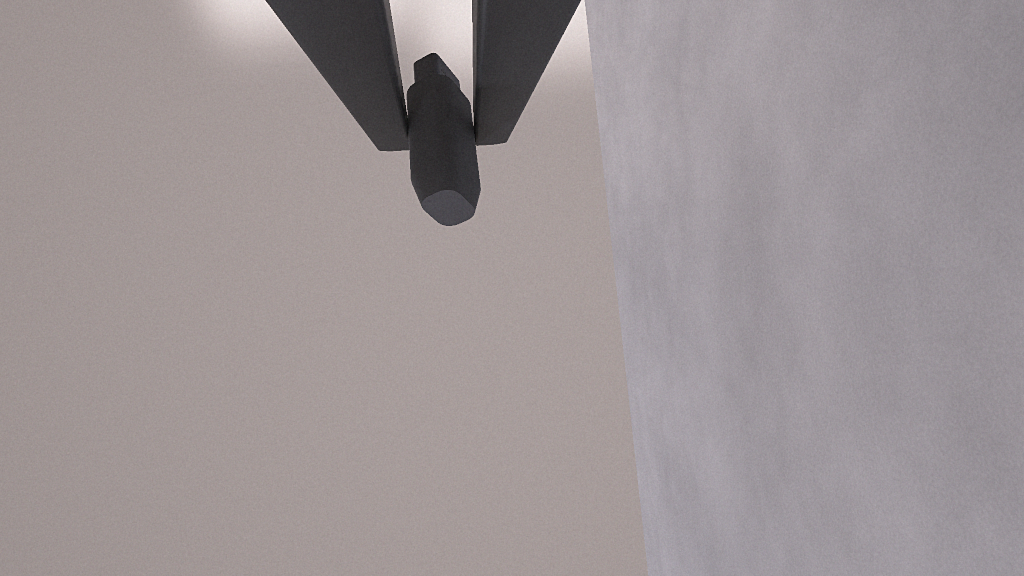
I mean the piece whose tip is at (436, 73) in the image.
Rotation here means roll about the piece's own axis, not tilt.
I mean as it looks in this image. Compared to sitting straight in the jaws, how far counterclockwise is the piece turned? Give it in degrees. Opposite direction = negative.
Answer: 30.1
